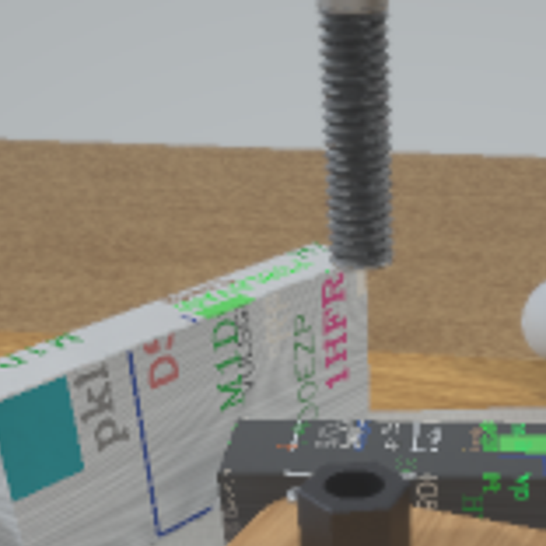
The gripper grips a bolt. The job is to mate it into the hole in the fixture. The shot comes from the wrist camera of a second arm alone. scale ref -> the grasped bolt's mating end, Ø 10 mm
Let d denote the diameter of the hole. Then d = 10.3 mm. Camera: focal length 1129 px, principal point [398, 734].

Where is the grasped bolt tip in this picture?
[361, 262]

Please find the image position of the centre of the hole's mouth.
[354, 484]

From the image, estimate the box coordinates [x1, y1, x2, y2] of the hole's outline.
[323, 470, 384, 499]

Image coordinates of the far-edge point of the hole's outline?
[353, 470]

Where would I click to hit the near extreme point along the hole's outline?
[354, 499]

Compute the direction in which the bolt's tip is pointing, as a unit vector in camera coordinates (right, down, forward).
[0.01, 0.77, 0.64]

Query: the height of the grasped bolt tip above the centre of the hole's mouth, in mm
33.5 mm

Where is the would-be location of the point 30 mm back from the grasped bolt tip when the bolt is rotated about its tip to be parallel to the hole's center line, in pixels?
[355, 31]

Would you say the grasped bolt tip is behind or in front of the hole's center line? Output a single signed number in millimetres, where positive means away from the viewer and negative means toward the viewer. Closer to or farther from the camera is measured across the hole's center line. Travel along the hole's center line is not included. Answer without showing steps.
6.6
